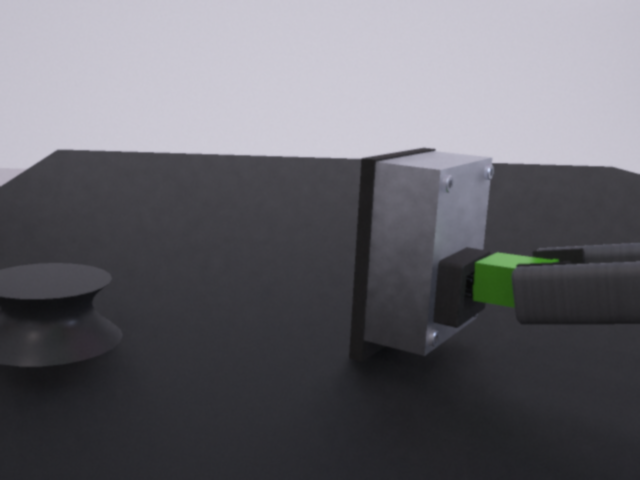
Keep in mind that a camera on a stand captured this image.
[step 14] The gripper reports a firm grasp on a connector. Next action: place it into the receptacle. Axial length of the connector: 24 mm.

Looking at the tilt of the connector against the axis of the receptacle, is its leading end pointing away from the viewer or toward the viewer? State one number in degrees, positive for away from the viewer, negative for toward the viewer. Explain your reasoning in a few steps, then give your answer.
If it were straight, the connector would be seen about 73° from end-on
It's seen about 68° from end-on
Its tail end leans 73 - 68 = 5° toward the viewer, so its leading end points away from the viewer
Answer: 5
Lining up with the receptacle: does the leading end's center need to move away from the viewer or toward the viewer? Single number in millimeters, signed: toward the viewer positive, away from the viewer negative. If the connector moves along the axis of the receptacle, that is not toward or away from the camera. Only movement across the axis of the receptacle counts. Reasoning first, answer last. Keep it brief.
Leading end at (484, 275), receptacle at (474, 288)
Gap along the axis ≈ 3.7 mm
Pushed straight in, it lands at (475, 274)
Its miss has a component of 1.9 px toward the viewer
Scale that way ≈ 0.83 px/mm
Offset = 1.9 / 0.83 = 2.3 mm
Answer: -2.3
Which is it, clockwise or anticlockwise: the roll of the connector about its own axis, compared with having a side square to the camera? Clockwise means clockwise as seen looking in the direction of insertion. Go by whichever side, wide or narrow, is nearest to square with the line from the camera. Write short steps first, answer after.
Across its leading end, its midline runs from (483, 294) to (485, 257)
Square to the camera, that would run from (482, 294) to (487, 256)
So it's rolled about 15° anticlockwise
Answer: anticlockwise
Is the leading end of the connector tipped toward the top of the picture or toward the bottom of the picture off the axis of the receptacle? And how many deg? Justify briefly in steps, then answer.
Leading end at (484, 275)
10 mm back along its center line: (510, 279)
If it were straight, that would be at (510, 280)
The difference has a component of 0.9 px toward the top of the picture
At about 2.68 px/mm, that's 0.9 / 2.68 = 0.3 mm
Its tail end leans asin(0.3 / 10) = 2° that way, so its leading end points toward the bottom of the picture
Answer: 2° down
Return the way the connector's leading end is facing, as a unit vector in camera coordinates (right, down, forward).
[-0.82, -0.12, 0.56]
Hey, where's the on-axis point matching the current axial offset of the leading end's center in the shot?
(484, 290)
